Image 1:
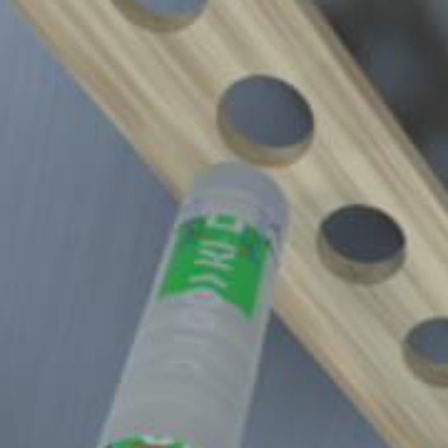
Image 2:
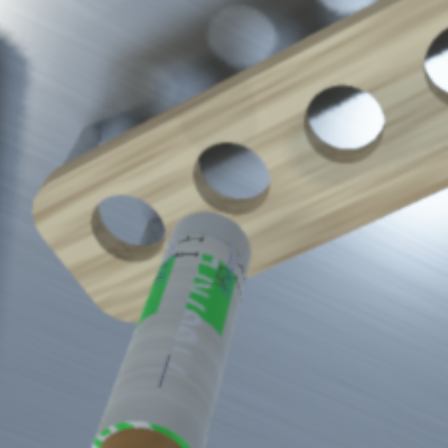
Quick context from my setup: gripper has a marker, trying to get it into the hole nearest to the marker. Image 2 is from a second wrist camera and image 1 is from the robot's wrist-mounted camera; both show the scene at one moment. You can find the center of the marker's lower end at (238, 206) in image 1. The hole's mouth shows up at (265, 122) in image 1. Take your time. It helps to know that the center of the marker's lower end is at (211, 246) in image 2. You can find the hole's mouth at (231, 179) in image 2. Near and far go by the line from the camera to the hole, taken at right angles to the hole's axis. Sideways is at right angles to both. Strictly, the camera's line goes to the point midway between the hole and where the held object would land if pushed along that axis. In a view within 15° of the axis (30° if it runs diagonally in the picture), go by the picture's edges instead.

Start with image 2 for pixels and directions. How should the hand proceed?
It's lined up and straight, so guide it straight in.
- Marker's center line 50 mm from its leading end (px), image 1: (182, 407)
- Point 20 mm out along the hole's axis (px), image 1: (248, 180)
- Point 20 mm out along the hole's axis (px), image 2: (218, 224)
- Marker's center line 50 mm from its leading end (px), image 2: (164, 400)
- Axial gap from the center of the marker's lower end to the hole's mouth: 28.5 mm
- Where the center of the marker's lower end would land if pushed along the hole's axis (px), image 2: (231, 180)
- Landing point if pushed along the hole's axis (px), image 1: (264, 122)
